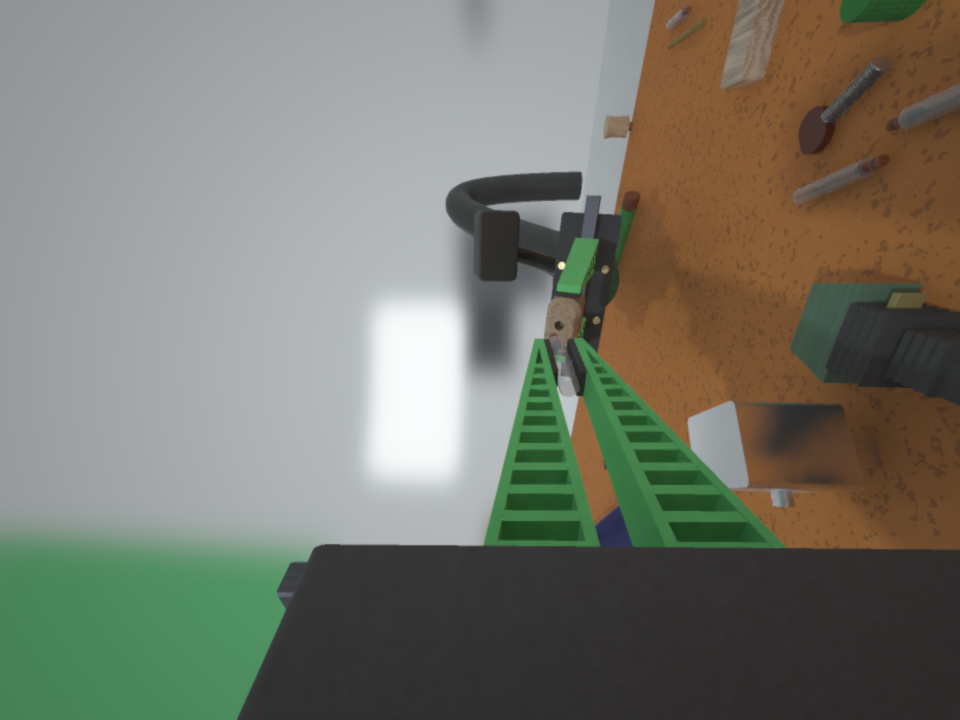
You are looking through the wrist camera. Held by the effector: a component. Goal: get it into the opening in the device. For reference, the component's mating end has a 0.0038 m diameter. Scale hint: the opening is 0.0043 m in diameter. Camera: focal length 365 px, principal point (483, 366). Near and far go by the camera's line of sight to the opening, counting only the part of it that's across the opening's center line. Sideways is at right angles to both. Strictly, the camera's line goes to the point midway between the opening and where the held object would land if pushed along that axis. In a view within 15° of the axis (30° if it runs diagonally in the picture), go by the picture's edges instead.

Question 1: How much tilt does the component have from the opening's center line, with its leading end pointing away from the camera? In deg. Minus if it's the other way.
-3

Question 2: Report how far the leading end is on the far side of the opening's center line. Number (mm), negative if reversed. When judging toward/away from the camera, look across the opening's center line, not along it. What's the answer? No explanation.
0

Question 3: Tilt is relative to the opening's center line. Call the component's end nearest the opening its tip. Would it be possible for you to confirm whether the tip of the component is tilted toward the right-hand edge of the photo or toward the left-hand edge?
It is tilted toward the left-hand edge.

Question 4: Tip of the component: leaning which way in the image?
Left

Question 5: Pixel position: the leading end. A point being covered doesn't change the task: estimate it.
(553, 336)

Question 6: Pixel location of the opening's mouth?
(559, 325)

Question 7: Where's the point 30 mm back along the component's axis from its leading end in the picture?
(565, 377)

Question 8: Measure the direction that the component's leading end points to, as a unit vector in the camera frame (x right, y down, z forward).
[0.02, -0.52, 0.86]

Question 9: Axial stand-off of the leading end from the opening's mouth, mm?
20 mm

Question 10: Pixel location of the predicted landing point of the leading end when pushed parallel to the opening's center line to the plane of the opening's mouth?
(559, 324)

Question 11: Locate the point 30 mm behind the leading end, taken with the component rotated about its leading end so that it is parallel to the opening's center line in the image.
(540, 361)
